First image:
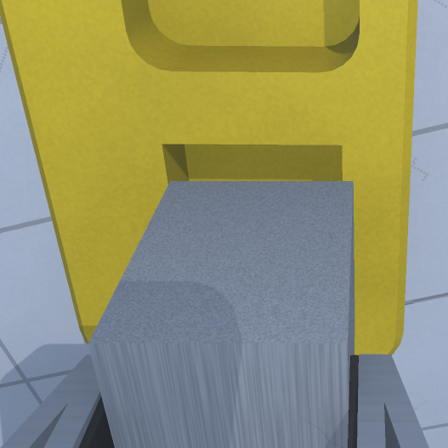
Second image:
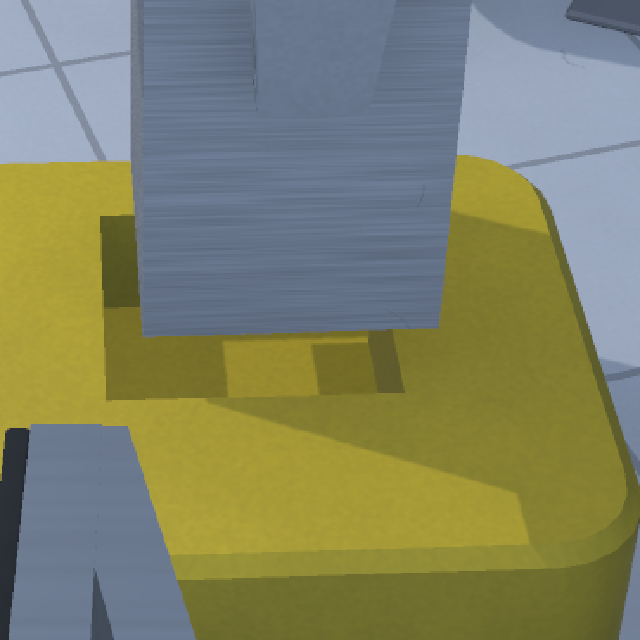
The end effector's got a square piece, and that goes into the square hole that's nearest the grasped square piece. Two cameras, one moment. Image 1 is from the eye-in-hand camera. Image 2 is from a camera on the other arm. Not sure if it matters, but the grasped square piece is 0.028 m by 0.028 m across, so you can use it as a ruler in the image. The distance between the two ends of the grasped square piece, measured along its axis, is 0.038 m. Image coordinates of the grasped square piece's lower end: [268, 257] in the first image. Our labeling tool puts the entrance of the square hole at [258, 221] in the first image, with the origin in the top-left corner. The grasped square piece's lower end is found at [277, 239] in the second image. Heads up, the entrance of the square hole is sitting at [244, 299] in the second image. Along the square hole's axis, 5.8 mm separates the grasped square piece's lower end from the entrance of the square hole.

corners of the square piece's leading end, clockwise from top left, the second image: [130, 159], [396, 153], [438, 328], [142, 337]
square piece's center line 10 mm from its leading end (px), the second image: [280, 159]
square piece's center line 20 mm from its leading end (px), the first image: [251, 337]
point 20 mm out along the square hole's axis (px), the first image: [240, 293]
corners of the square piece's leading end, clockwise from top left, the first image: [170, 181], [353, 181], [354, 324], [193, 324]
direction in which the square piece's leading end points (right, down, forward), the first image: [0.00, -0.51, 0.86]
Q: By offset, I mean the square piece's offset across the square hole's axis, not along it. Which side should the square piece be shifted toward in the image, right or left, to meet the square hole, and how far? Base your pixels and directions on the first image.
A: Left, 2.9 mm
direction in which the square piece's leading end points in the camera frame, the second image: [-0.01, 0.84, 0.54]
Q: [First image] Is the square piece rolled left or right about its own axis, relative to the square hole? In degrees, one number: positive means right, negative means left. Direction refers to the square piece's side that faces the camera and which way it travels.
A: 0
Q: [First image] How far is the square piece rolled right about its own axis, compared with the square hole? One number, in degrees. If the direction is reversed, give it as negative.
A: 0
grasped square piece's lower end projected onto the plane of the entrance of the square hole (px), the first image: [272, 238]
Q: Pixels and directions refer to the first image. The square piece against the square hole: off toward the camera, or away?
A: away
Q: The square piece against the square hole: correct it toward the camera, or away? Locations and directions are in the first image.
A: toward the camera
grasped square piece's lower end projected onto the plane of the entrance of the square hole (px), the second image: [274, 285]
